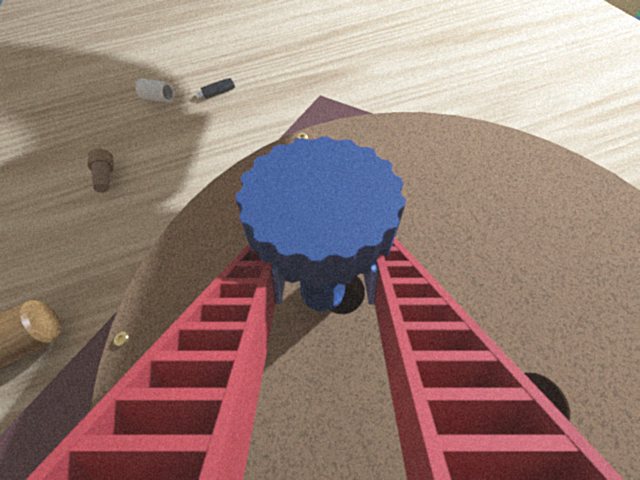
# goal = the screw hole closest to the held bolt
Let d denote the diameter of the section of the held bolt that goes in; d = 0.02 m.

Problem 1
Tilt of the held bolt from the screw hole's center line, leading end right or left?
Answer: left

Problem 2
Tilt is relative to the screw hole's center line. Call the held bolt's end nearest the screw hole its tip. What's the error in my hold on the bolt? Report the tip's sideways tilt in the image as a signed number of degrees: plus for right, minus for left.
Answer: -5°

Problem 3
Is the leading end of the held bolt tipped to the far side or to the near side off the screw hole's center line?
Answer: near side

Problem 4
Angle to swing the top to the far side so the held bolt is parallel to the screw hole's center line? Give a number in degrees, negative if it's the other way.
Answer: -5

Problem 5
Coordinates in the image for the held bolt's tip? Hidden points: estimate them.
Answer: (322, 291)

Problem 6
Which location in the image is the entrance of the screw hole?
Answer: (341, 291)

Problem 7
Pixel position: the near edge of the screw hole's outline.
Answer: (345, 314)

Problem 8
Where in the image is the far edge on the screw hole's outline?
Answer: (338, 270)

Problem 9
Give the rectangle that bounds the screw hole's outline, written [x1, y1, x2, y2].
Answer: [318, 270, 365, 314]

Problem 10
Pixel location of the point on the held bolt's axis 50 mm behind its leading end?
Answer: (321, 224)

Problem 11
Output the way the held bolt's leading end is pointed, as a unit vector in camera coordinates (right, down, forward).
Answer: [0.00, 0.59, 0.81]

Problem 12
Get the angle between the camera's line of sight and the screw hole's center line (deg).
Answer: 20 degrees

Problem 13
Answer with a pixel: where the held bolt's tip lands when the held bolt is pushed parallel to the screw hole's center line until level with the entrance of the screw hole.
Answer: (322, 293)
